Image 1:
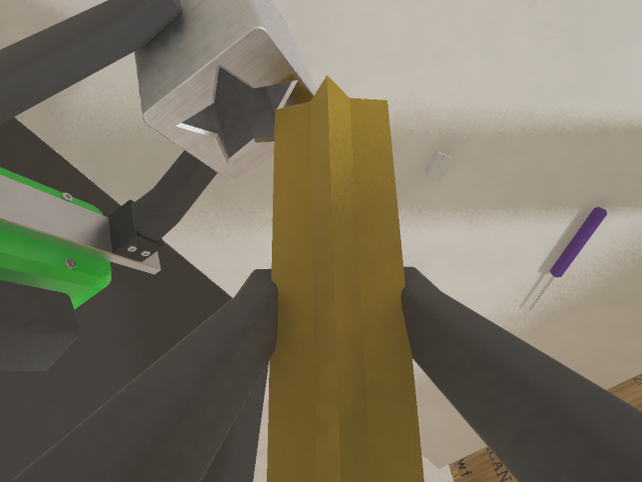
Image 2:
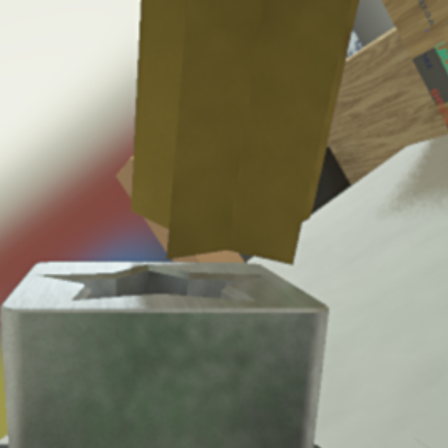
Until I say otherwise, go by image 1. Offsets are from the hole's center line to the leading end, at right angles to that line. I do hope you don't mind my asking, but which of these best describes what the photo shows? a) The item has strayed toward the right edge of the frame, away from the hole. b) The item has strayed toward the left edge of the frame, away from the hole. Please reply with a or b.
a

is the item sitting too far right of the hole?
yes

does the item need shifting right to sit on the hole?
no

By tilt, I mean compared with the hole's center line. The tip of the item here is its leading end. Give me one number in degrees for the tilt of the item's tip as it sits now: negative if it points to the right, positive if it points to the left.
-18.0°

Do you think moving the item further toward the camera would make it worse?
No

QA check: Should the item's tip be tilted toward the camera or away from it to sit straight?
The tip should be tilted 6.9° away from the camera.

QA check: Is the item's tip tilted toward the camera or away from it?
The tip is tilted 6.9° toward the camera.

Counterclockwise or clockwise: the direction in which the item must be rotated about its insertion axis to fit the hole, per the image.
counterclockwise

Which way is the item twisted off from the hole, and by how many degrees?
Clockwise, 2.8°

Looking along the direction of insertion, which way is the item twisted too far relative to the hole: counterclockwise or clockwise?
clockwise
